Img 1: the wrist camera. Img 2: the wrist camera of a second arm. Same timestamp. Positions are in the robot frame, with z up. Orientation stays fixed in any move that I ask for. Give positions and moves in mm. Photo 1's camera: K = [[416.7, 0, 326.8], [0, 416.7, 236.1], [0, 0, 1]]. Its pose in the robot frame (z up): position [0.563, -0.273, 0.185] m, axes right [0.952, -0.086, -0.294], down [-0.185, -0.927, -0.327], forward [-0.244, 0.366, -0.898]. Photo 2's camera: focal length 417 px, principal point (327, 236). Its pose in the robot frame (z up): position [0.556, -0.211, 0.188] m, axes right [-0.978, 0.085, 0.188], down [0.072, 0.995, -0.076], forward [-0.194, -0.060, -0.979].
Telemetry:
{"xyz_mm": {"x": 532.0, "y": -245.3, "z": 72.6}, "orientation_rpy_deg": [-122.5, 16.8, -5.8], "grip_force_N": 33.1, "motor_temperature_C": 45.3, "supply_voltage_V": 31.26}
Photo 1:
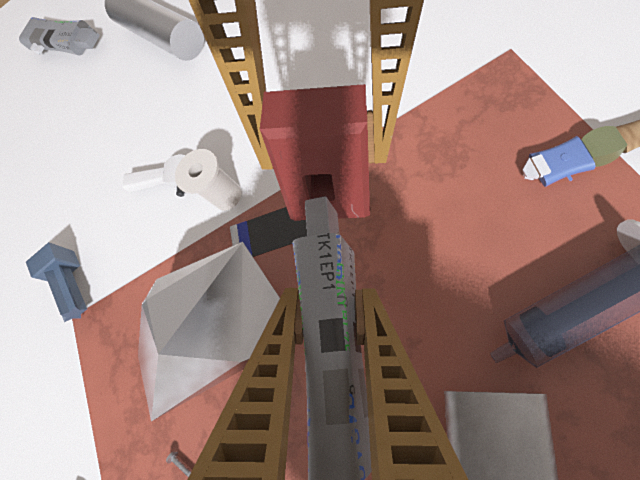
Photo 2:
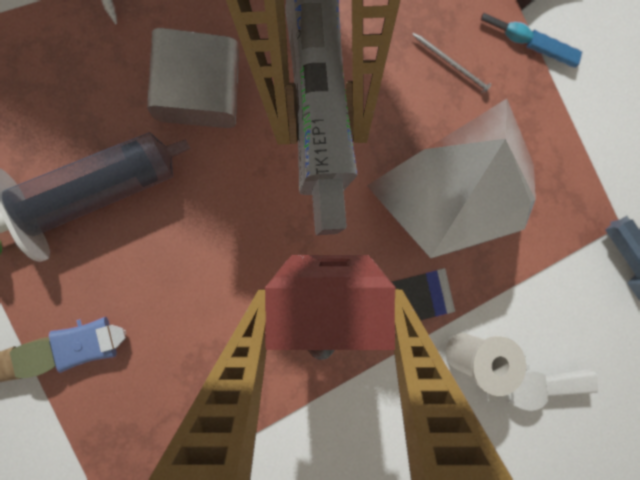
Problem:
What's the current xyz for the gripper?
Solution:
{"x": 532.0, "y": -245.3, "z": 72.6}
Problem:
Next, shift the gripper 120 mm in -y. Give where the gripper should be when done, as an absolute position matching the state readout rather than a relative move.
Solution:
{"x": 532.0, "y": -365.3, "z": 72.6}
